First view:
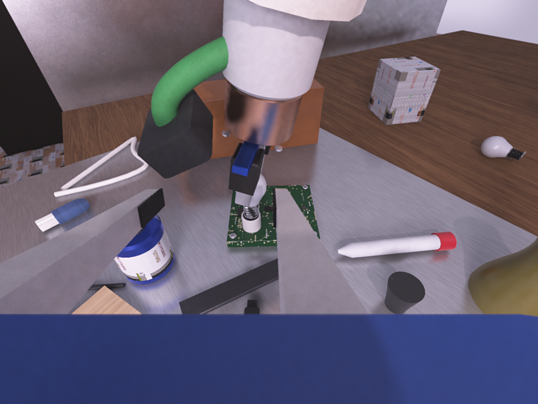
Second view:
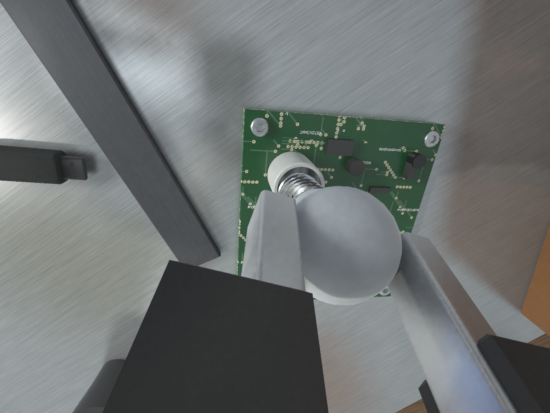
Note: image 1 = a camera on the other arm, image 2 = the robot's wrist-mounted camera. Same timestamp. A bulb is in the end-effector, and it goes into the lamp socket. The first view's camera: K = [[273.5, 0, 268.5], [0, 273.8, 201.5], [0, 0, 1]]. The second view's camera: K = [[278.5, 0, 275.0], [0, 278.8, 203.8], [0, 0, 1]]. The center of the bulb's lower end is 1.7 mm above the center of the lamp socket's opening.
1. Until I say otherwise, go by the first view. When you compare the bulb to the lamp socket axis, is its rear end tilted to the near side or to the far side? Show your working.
Leading end at [251, 214]
10 mm back along its center line: [251, 205]
If it were straight, that would be at [250, 206]
The difference has a component of 0.8 px to the far side
At about 0.78 px/mm, that's 0.8 / 0.78 = 1.0 mm
Its rear end leans asin(1.0 / 10) = 6° that way, so its leading end points to the near side
Final answer: Far side

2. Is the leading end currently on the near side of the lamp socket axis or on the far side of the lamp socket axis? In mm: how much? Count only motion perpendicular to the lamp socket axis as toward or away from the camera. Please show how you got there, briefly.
The first view: leading end at [251, 214], lamp socket at [251, 214]
The second view: leading end at [297, 191], lamp socket at [299, 188]
Let g be the gap along the axis, d the offset away from the first view's camera, and s the offset to the right in the first view
s ≈ 0.5 mm
In the first view it looks 0.4 mm out along the axis: 0.71 g + 0.71 d = 0.4
In the second view it looks -1.3 mm across the axis (right is positive): 0.84 d - 0.54 s = -1.3
Solving: g = 1.8 mm, d = -1.2 mm
Final answer: 1.2 mm to the near side

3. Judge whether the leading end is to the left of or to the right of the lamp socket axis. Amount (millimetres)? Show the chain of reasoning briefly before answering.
Leading end at [251, 214], lamp socket at [251, 214]
Gap along the axis ≈ 1.7 mm
Pushed straight in, it lands at [251, 215]
Its miss has a component of 0.5 px right
Scale that way ≈ 1.1 px/mm
Offset = 0.5 / 1.1 = 0.5 mm
Final answer: 0.5 mm right
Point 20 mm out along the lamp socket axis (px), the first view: [249, 198]
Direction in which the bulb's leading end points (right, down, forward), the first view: [-0.01, 0.80, 0.60]
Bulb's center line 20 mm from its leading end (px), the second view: [321, 222]
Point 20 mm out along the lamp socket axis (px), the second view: [316, 215]
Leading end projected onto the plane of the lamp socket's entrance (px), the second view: [296, 190]
